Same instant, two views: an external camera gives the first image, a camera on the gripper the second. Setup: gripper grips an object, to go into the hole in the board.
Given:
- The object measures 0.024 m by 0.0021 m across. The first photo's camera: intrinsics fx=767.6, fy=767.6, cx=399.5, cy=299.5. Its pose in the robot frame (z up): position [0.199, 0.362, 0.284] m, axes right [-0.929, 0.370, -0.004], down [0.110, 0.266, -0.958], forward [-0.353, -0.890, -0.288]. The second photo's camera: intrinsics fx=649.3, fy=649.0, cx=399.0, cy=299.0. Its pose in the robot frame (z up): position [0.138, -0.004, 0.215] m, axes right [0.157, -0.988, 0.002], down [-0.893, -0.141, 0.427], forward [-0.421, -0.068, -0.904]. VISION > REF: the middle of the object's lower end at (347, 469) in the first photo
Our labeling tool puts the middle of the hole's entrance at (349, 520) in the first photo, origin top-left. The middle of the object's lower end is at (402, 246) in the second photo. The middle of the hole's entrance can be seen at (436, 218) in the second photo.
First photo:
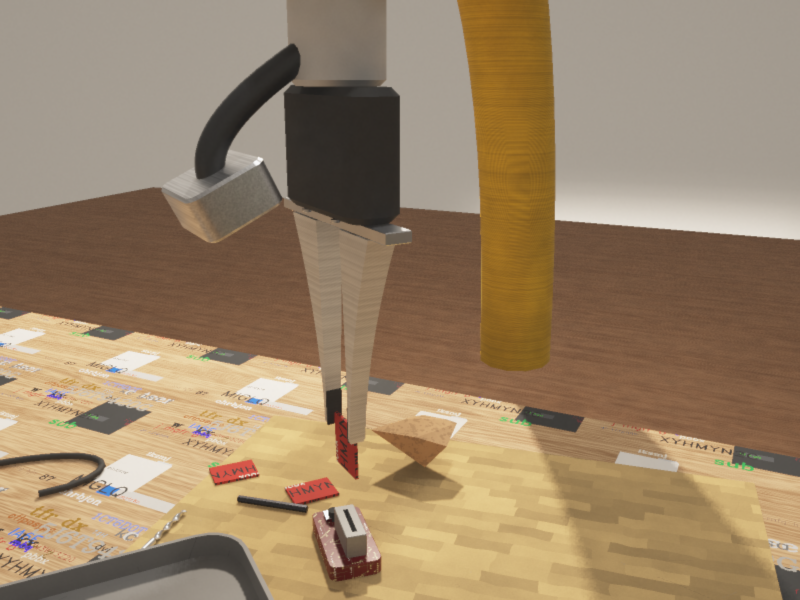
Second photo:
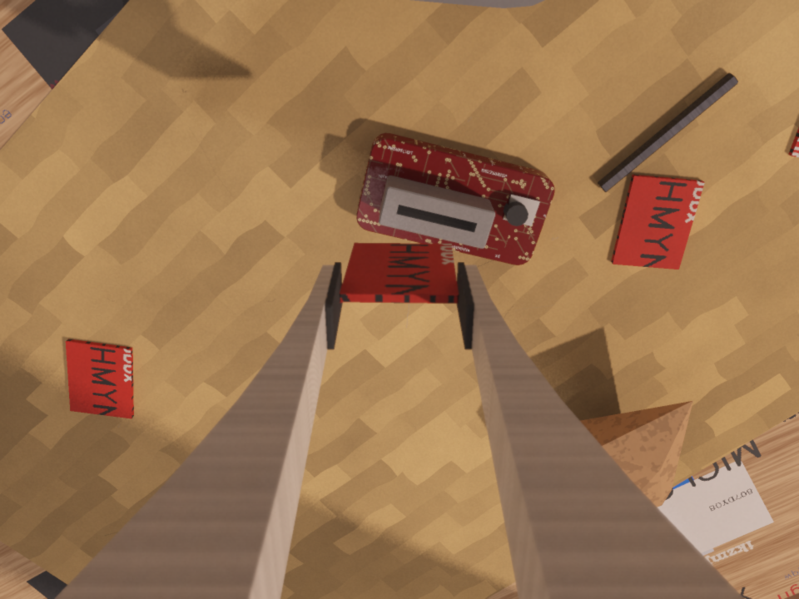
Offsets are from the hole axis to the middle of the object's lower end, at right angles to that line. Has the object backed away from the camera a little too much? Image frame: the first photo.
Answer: No

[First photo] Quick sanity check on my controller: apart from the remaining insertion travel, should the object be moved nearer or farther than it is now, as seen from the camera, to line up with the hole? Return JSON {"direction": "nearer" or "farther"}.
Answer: {"direction": "farther"}

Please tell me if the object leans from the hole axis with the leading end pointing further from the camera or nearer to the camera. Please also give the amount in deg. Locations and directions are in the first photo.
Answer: further, 2 degrees

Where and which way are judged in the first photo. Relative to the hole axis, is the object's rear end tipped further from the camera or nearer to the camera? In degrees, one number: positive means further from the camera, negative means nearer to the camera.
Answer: -2

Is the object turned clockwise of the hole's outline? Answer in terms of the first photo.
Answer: No.

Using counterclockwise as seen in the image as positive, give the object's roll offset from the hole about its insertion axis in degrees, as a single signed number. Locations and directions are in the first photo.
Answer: 14

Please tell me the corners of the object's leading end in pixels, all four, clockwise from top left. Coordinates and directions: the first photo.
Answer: (336, 461), (339, 460), (358, 479), (355, 480)

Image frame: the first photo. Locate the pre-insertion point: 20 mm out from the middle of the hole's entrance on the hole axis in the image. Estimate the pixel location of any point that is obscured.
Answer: (349, 490)

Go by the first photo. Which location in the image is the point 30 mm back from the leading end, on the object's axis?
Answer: (345, 423)

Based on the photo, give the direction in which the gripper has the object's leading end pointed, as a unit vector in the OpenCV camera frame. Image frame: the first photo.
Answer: [0.01, 0.94, 0.33]

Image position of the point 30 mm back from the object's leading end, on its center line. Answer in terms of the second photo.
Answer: (399, 294)

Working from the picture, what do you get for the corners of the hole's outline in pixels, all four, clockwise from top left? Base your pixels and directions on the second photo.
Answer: (398, 204), (477, 223), (474, 232), (396, 214)

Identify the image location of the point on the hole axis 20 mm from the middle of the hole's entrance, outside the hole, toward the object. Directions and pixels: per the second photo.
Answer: (440, 241)

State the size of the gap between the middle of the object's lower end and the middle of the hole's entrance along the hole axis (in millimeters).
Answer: 40.9 mm

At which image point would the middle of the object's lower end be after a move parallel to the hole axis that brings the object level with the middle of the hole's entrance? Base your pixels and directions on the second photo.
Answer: (401, 199)

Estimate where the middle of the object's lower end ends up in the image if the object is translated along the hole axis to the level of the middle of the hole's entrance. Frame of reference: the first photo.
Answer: (348, 532)

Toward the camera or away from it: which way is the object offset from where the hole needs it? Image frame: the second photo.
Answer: Toward
